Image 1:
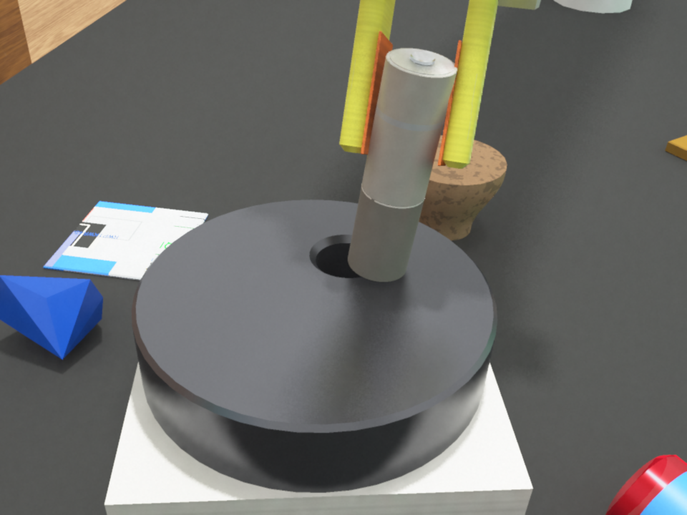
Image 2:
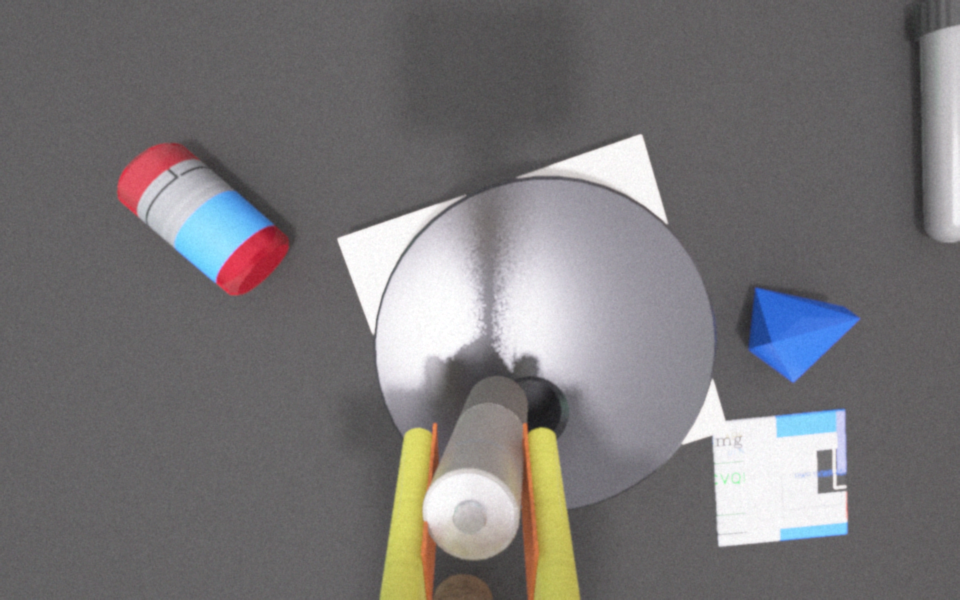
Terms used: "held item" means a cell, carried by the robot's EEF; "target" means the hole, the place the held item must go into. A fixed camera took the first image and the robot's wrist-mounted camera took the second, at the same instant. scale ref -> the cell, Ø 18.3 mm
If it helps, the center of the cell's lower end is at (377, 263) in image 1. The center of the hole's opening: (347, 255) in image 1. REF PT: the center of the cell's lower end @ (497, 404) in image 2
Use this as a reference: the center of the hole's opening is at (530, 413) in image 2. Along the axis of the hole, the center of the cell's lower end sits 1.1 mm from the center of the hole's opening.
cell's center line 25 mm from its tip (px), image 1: (392, 195)
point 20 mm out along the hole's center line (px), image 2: (537, 438)
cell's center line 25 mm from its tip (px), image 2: (490, 435)
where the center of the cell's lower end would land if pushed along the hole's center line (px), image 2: (497, 403)
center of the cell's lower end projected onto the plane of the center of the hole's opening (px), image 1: (376, 266)
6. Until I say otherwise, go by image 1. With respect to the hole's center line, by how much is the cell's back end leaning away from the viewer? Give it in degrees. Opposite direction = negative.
-1
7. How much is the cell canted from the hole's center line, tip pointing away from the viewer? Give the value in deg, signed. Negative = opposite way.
1
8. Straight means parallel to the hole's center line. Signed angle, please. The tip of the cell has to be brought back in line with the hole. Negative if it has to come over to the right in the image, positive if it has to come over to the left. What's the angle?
-6°
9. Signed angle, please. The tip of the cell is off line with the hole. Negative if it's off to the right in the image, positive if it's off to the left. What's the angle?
6°
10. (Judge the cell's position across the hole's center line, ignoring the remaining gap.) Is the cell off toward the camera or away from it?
toward
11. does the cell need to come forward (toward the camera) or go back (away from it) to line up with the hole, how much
back, 5 mm
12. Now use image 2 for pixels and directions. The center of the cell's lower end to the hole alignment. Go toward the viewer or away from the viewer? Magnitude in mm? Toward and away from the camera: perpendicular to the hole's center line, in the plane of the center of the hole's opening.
5 mm away
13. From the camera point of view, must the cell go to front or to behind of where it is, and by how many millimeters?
To behind, 5 mm
